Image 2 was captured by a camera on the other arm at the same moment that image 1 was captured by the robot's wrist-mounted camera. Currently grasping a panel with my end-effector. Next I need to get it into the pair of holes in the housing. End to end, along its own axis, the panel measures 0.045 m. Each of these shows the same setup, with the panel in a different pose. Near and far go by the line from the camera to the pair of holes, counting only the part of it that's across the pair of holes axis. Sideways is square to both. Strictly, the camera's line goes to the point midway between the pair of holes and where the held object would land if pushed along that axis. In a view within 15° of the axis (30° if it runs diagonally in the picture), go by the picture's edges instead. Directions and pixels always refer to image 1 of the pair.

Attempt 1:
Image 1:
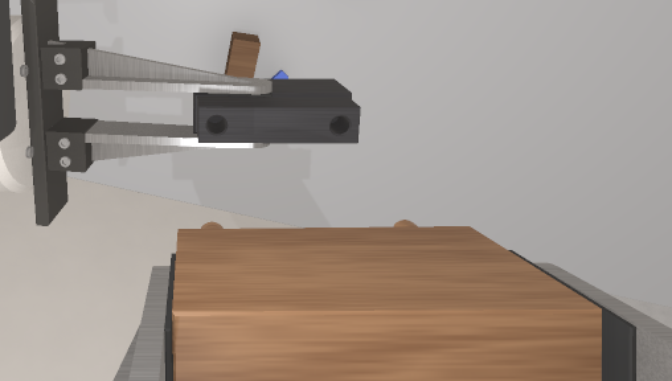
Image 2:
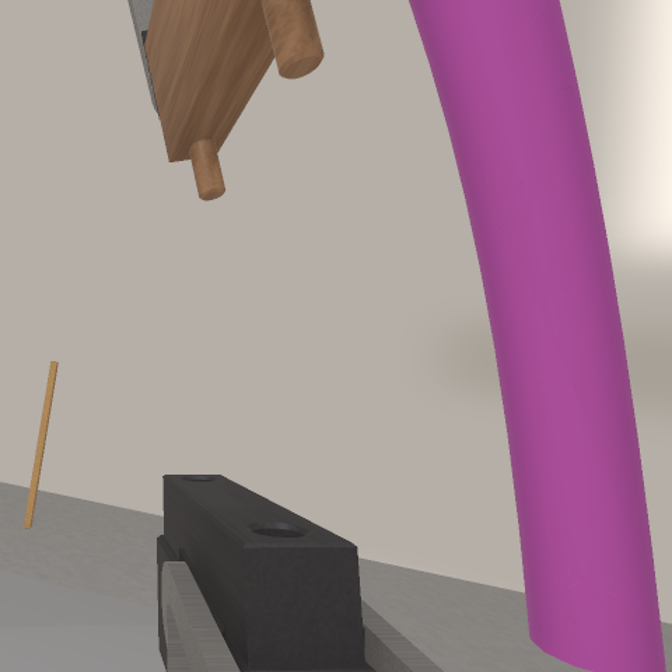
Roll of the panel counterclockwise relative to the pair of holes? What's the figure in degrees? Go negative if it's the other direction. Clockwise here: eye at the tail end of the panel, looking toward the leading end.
1

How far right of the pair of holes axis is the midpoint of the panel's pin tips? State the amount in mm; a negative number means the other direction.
-6.1

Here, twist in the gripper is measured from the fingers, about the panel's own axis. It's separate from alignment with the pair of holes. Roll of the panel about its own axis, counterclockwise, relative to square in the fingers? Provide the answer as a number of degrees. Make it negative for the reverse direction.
0
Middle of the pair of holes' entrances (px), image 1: (278, 125)
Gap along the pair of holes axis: 64.0 mm

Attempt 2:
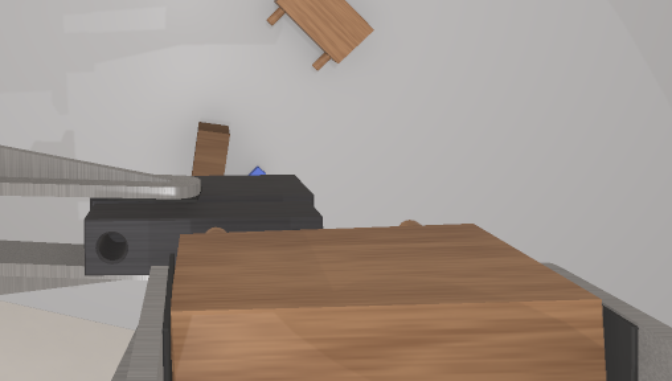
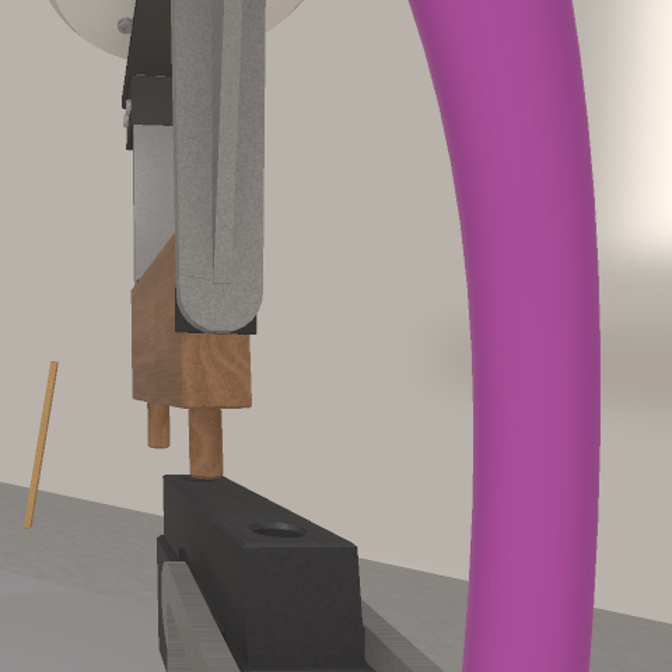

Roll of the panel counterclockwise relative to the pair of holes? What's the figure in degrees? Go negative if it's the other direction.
2

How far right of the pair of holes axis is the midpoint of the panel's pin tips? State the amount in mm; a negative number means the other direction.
25.4

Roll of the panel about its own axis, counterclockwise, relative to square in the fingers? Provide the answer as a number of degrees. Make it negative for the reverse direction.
2
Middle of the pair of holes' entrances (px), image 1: (203, 247)
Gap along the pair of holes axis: 3.9 mm

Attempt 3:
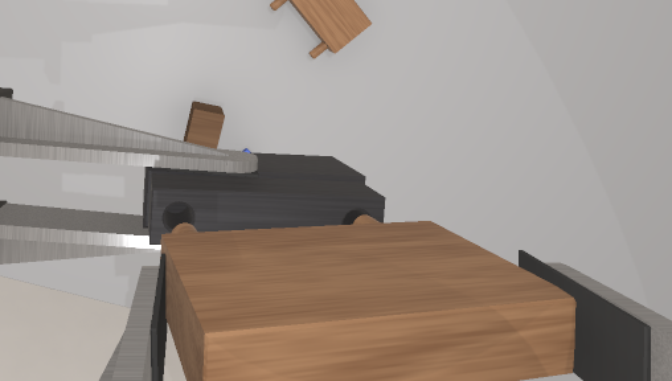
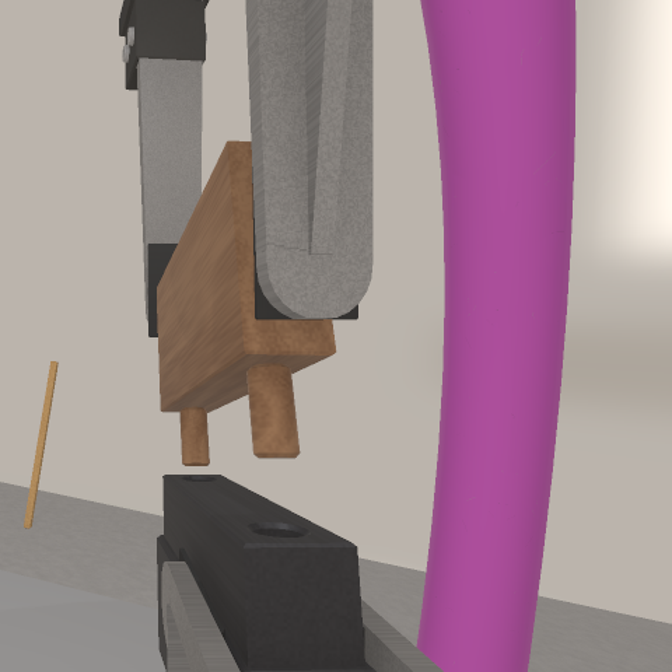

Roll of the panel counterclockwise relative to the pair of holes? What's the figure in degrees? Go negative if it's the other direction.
1

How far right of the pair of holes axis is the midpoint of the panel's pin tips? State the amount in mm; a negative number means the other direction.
0.2

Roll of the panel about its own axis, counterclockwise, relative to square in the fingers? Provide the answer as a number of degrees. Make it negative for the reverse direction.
-3
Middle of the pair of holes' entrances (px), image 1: (269, 221)
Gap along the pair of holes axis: 6.1 mm

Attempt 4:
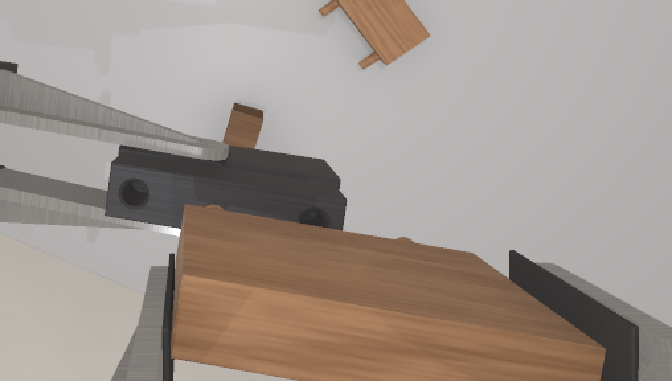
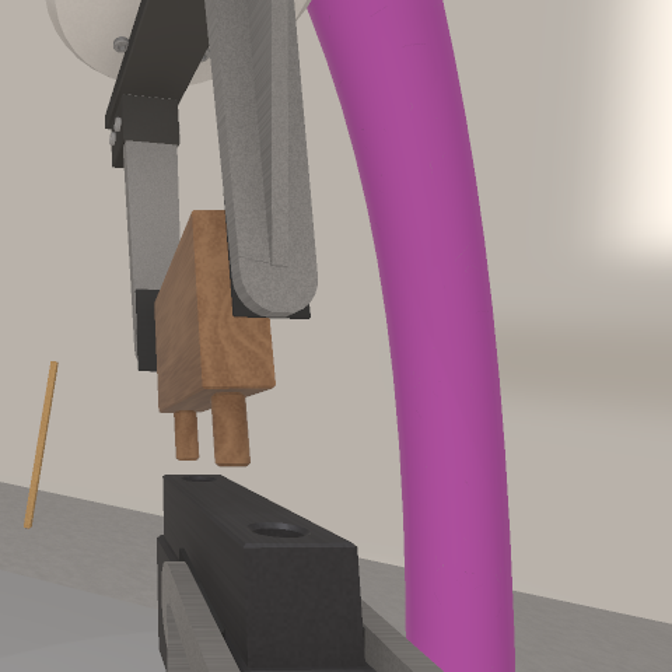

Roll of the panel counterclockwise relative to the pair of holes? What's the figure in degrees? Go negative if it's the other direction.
-2

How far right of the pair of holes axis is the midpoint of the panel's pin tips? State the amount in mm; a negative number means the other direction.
19.1

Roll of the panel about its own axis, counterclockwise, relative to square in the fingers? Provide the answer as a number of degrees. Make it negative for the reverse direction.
-10
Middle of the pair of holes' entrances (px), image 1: (222, 208)
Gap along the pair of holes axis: 3.7 mm
